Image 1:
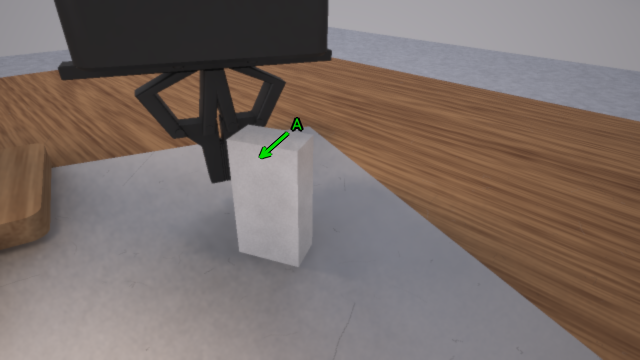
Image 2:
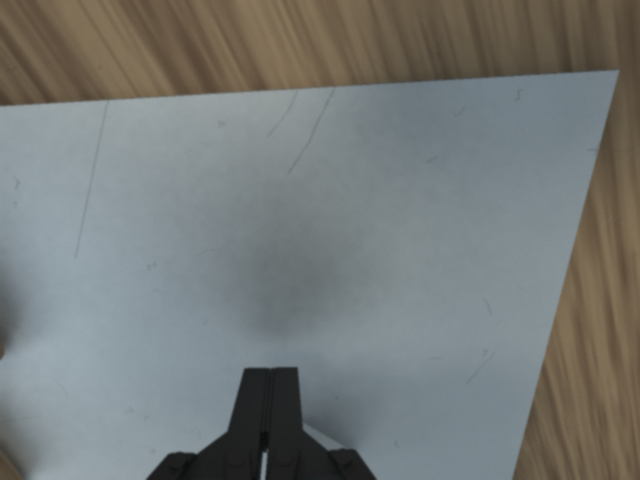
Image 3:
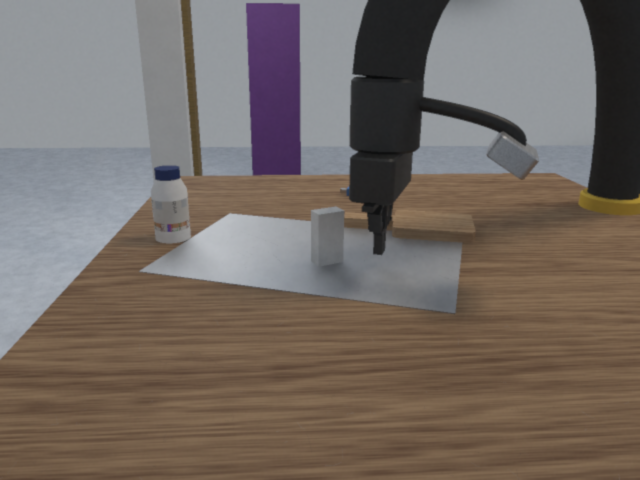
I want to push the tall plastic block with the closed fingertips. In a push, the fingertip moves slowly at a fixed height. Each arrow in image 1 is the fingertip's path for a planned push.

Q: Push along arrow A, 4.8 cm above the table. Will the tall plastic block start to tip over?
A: Yes
